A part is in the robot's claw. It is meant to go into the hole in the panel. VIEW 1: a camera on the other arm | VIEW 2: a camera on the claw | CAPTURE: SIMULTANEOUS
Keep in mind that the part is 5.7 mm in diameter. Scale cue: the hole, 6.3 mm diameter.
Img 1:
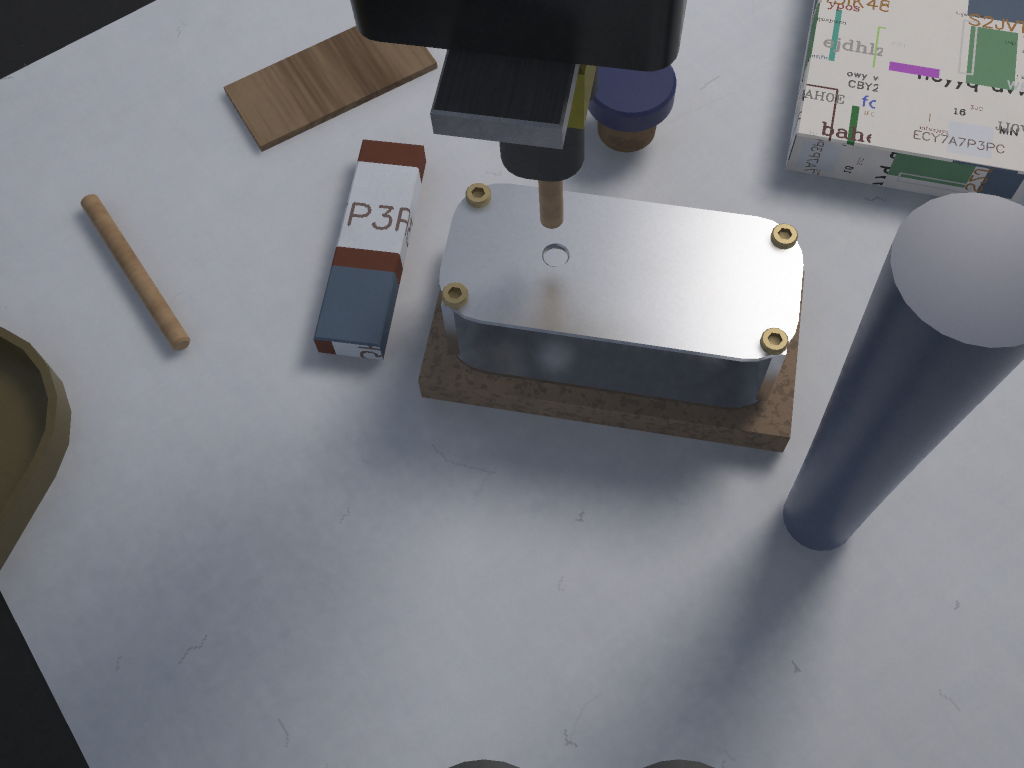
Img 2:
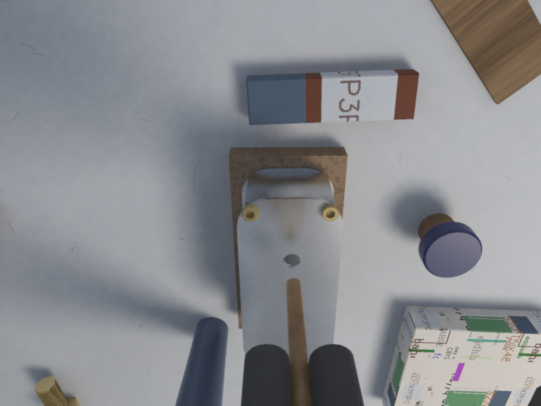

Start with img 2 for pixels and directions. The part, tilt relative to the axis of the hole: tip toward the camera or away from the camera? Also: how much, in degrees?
1° away
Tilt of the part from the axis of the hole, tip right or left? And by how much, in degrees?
0°
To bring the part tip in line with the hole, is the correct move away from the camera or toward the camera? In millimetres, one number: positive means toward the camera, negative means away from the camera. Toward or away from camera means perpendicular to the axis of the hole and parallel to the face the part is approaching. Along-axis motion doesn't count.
-1
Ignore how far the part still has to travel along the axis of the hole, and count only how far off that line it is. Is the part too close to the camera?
Yes.
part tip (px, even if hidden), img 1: (551, 220)
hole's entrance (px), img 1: (555, 255)
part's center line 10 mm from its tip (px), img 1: (551, 196)
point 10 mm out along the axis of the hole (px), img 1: (555, 233)
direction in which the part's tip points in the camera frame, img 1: [0.05, 0.43, 0.90]
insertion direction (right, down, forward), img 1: [0.03, 0.43, 0.90]
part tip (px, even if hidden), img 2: (293, 283)
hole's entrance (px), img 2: (291, 260)
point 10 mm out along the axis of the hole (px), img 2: (292, 276)
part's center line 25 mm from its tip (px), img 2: (296, 331)
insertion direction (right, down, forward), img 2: [0.00, -0.47, 0.88]
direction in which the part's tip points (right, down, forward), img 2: [0.00, -0.45, 0.89]
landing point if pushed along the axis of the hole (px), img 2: (291, 258)
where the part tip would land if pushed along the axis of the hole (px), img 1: (551, 254)
